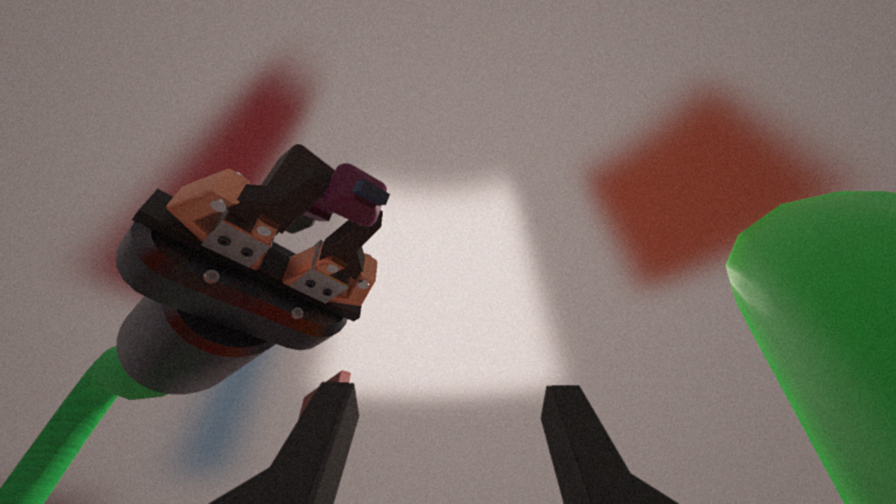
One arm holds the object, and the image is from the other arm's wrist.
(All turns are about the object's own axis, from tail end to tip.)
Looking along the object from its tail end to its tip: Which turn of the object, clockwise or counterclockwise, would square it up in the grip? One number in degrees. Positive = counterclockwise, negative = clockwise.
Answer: 9
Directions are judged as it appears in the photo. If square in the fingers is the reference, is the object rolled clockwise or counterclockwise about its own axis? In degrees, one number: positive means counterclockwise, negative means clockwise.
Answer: 9
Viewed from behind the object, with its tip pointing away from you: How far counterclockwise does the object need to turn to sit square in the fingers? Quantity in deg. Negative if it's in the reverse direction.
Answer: 9
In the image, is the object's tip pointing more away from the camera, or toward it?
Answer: toward
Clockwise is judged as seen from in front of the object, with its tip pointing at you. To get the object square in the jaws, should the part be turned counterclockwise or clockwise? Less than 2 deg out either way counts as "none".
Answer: clockwise
